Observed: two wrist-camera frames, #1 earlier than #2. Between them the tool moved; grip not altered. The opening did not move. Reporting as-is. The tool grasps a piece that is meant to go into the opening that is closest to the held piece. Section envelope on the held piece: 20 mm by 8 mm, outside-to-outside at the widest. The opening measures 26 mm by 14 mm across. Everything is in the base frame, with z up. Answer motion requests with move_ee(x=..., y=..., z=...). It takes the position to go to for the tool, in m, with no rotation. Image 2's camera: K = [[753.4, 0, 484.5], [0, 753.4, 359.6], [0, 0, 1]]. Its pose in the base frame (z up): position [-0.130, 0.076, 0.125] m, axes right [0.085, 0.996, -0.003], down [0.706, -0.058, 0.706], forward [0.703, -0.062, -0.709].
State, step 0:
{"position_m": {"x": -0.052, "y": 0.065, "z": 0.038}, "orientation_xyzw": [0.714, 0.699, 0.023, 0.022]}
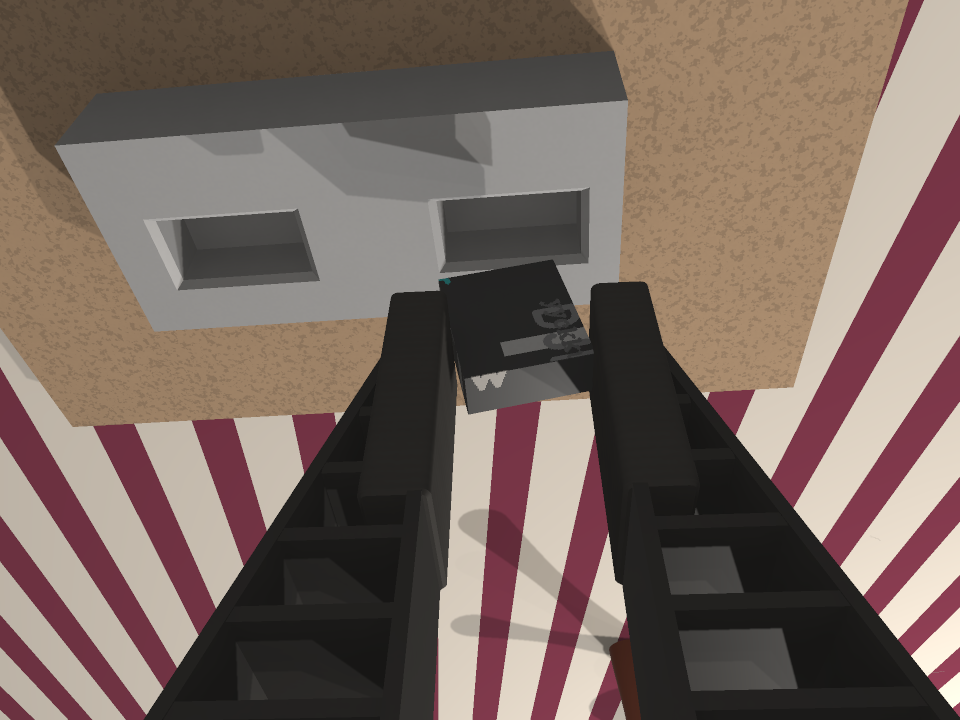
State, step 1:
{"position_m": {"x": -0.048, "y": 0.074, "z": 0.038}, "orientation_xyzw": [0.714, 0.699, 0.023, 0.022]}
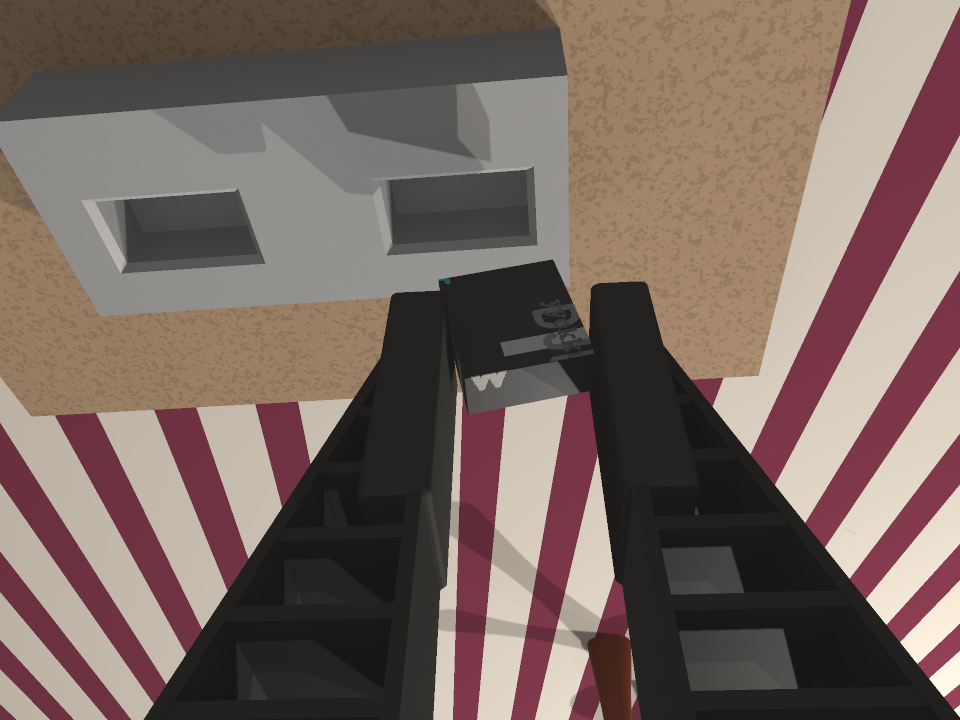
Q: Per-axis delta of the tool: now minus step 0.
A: {"x": 0.004, "y": 0.009, "z": 0.000}
